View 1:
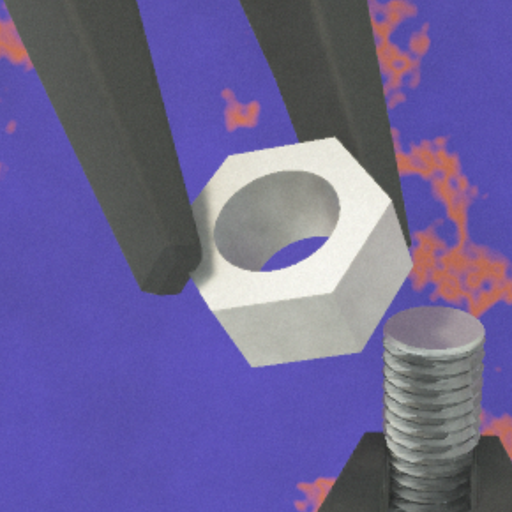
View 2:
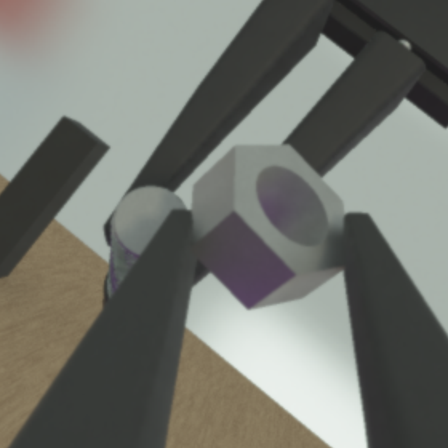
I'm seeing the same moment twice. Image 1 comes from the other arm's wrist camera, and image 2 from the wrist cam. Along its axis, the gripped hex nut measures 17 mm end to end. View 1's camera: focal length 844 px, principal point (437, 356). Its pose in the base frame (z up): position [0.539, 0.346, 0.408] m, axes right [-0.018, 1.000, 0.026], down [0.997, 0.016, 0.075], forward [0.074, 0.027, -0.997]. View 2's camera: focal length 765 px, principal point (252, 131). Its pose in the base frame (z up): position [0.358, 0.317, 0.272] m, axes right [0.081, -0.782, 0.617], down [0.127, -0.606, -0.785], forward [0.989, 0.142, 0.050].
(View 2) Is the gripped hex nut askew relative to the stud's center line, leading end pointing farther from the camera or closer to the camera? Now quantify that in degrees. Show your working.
Leading end at (246, 242)
10 mm back along its center line: (273, 220)
If it were straight, that would be at (254, 228)
The difference has a component of 15.8 px farther from the camera
At about 4.15 px/mm, that's 15.8 / 4.15 = 3.8 mm
Its back end leans asin(3.8 / 10) = 22° that way, so its leading end points closer to the camera
So: 22° closer
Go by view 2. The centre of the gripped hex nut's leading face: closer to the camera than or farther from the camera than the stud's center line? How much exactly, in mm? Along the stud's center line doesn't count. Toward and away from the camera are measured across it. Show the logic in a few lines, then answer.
View 2: leading end at (246, 242), stud at (152, 221)
View 1: leading end at (309, 282), stud at (434, 326)
Let g be the gap along the axis, d the offset away from view 2's camera, and s the offset to the right in view 2
s ≈ 23.1 mm
In view 2 it looks -0.7 mm out along the axis: 0.34 g + 0.92 d - 0.16 s = -0.7
In view 1 it looks 7.0 mm out along the axis: 0.89 g - 0.42 d - 0.16 s = 7.0
Solving: g = 11.5 mm, d = -1.0 mm
So: 1.0 mm closer
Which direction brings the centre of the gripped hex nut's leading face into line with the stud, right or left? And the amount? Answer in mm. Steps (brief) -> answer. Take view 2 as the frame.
Leading end at (246, 242), stud at (152, 221)
Gap along the axis ≈ 11.6 mm
Pushed straight on, it lands at (238, 257)
Its miss has a component of 93.5 px right
Scale that way ≈ 4.05 px/mm
Offset = 93.5 / 4.05 = 23.1 mm
So: 23.1 mm left
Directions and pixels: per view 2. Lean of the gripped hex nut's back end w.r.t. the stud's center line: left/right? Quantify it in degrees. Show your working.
Leading end at (246, 242)
10 mm back along its center line: (273, 220)
If it were straight, that would be at (254, 228)
The difference has a component of 15.9 px right
At about 4.45 px/mm, that's 15.9 / 4.45 = 3.6 mm
Its back end leans asin(3.6 / 10) = 21° that way, so its leading end points left
So: 21° right
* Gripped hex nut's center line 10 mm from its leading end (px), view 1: (291, 246)
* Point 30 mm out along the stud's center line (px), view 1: (438, 170)
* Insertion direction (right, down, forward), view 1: [-0.03, 0.87, 0.48]
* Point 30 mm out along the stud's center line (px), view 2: (161, 173)
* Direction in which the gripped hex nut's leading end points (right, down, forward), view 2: [-0.61, 0.57, 0.56]
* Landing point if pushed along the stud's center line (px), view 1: (312, 341)
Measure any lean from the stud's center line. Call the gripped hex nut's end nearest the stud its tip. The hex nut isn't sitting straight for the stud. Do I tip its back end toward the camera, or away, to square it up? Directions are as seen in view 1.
Away
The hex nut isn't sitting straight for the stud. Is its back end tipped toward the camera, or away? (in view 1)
Toward
